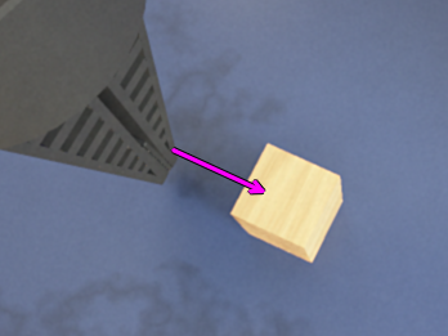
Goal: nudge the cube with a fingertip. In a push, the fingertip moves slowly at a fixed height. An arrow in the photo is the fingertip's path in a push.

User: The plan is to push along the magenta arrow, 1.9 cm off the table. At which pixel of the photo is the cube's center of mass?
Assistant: (291, 206)

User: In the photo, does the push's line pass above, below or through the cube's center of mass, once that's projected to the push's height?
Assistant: Through it

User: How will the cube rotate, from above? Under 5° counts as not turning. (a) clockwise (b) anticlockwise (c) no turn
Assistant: c
